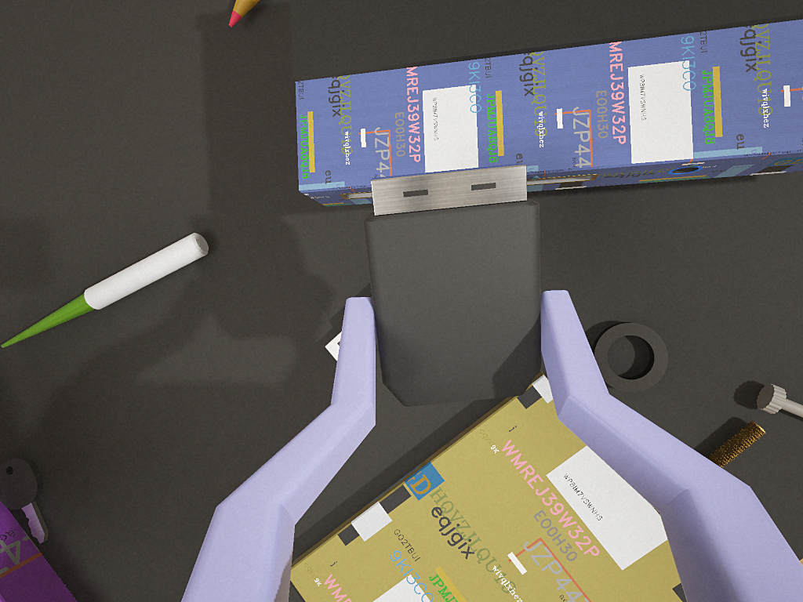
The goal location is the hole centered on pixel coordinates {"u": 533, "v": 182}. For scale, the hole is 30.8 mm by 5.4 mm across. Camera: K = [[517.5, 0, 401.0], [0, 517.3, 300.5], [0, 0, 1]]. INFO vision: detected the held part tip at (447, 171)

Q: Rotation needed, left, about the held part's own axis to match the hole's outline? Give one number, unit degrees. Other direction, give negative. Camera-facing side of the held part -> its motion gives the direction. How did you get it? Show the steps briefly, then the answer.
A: Across its tip, its midline runs from (370, 179) to (523, 163)
Matched to the hole, that would run from (372, 177) to (525, 164)
So it's rolled about 11° right
=> 11
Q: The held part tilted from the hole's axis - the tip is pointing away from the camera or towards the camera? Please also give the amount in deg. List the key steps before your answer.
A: If it were straight, the held part would be seen about 75° from end-on
It's seen about 95° from end-on
Its rear end leans 95 - 75 = 20° away from the camera, so its tip points towards the camera
=> 20 degrees towards
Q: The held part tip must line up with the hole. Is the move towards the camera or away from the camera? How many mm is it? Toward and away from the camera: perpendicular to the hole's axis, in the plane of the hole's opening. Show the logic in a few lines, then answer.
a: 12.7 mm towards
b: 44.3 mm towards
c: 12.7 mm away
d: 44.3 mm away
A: Tip at (447, 171), hole at (533, 182)
Gap along the axis ≈ 6.7 mm
Pushed straight in, it lands at (445, 137)
Its miss has a component of 50.5 px towards the camera
Scale that way ≈ 1.14 px/mm
Offset = 50.5 / 1.14 = 44.3 mm
=> d
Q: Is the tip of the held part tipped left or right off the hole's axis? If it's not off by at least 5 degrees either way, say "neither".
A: neither
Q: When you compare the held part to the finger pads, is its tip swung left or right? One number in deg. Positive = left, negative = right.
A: 4
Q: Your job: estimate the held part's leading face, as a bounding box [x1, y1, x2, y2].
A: [370, 163, 526, 180]
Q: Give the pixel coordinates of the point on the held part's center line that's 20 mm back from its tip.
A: (453, 269)
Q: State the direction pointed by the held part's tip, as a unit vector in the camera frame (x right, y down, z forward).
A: [-0.09, -0.94, -0.31]
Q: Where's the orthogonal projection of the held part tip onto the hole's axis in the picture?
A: (534, 206)
